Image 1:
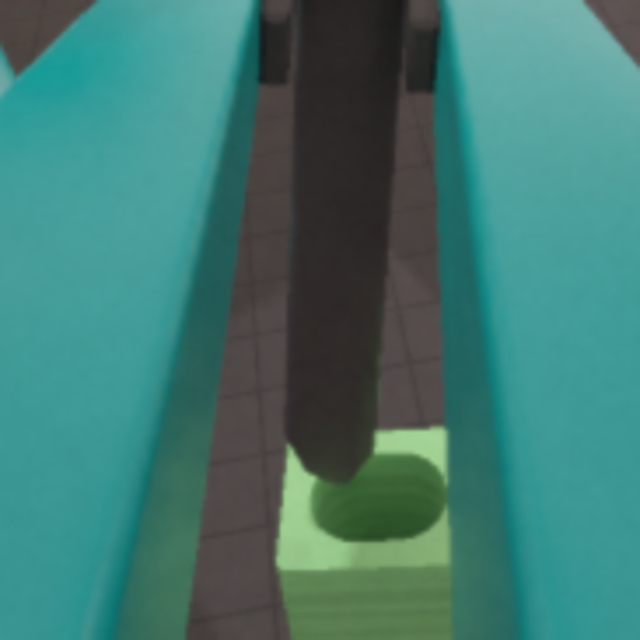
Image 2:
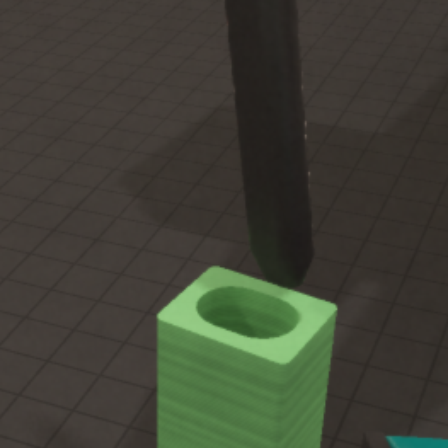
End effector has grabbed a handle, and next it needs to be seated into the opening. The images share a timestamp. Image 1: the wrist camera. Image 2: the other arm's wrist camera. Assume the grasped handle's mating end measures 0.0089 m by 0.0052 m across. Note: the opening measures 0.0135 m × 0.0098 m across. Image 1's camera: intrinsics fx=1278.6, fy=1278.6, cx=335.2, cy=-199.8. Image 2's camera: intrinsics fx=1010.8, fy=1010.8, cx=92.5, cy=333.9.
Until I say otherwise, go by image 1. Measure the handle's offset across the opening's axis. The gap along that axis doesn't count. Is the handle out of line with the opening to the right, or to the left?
left
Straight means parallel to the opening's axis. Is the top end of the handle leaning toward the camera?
Yes
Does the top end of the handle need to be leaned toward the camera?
No
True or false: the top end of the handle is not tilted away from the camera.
True
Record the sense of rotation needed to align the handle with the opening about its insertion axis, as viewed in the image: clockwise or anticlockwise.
anticlockwise
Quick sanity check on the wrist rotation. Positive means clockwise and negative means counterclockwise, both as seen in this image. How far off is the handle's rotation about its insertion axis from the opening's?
21°
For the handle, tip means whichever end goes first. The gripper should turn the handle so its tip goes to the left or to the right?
So the tip goes to the right.
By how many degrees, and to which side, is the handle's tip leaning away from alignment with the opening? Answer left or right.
9 degrees, left
